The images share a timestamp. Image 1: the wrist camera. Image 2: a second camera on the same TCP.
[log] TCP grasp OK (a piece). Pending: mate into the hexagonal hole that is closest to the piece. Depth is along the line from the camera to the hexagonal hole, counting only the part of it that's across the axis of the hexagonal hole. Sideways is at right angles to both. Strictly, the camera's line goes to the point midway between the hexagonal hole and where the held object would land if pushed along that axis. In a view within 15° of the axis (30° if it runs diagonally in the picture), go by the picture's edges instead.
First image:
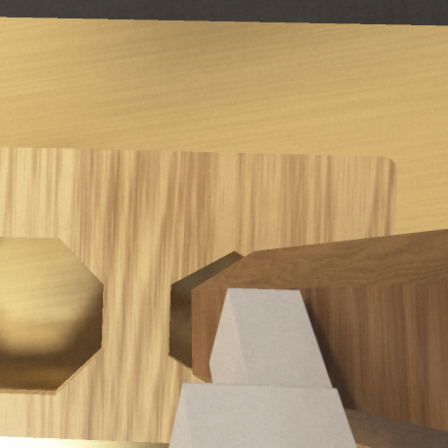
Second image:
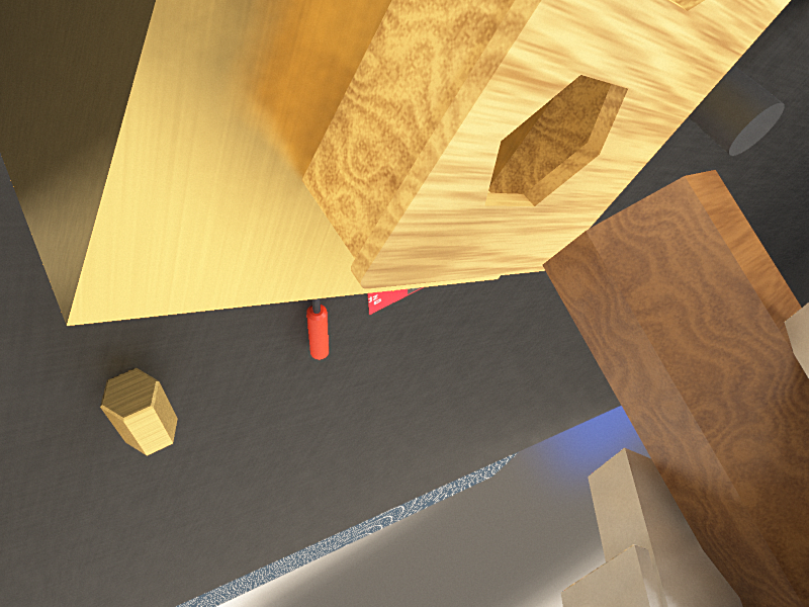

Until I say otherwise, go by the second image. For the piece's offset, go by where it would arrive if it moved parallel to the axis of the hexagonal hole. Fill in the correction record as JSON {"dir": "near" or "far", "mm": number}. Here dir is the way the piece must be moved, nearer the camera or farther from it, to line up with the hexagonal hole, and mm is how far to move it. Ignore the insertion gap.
{"dir": "near", "mm": 1.6}
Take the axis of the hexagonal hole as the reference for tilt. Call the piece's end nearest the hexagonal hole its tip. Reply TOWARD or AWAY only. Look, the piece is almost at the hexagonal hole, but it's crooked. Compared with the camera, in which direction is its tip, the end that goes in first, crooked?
TOWARD
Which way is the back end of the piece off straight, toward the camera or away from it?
Away from the camera, by 13.2°.
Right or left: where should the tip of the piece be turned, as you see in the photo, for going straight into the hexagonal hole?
left
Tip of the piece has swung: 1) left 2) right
2
